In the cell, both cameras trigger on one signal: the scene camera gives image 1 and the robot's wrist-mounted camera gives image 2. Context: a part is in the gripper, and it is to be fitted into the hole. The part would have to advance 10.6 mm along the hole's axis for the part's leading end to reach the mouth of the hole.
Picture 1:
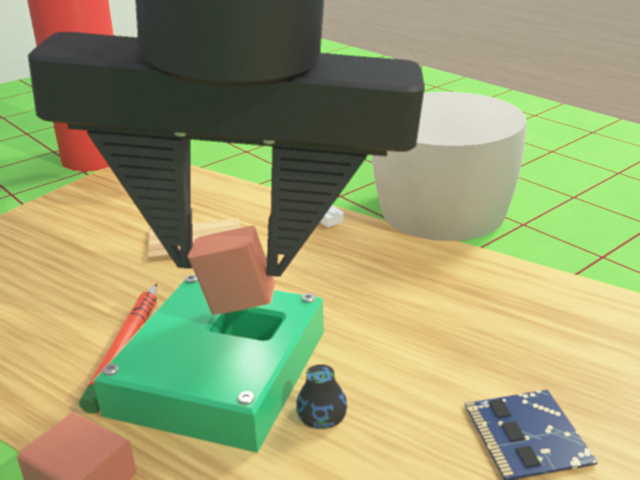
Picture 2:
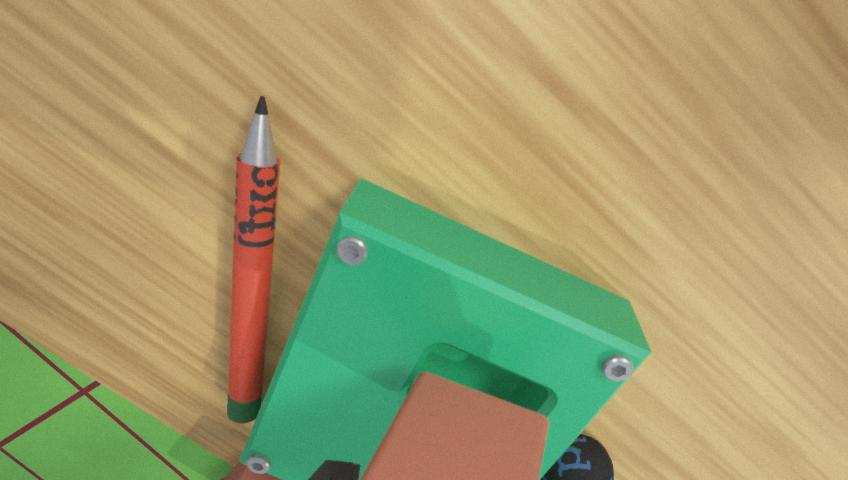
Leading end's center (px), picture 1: (243,298)
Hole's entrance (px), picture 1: (245,321)
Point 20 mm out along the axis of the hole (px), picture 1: (242,284)
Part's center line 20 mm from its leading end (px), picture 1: (229,261)
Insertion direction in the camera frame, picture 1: [0.03, 0.87, 0.49]
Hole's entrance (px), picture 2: (475,400)
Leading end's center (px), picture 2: (474,424)
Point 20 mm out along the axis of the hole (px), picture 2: (473,471)
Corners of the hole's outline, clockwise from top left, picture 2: (435,345), (554,396), (511,449), (401,403)
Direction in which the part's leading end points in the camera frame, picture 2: [0.34, -0.41, 0.85]
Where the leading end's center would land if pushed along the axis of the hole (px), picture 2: (475,389)
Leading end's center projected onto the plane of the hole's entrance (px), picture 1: (245,317)
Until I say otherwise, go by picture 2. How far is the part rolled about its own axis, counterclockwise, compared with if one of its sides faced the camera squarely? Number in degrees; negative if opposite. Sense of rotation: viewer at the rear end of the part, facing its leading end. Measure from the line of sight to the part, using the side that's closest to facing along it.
3.0
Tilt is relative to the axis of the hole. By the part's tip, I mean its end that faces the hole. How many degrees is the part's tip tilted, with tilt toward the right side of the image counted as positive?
13.2°
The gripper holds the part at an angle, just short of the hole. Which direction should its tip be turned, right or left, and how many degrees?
Left, 13.2 degrees
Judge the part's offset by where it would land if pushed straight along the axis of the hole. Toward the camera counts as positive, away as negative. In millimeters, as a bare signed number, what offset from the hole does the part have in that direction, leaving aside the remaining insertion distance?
3.2
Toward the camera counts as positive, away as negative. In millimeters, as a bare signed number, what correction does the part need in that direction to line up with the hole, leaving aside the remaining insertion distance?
-3.2
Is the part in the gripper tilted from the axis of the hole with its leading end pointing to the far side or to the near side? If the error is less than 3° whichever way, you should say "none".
none
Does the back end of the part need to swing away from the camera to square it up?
Yes
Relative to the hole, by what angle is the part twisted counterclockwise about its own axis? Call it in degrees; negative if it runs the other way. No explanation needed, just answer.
15.3
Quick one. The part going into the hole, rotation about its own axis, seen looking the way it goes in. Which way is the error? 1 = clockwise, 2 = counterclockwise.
2
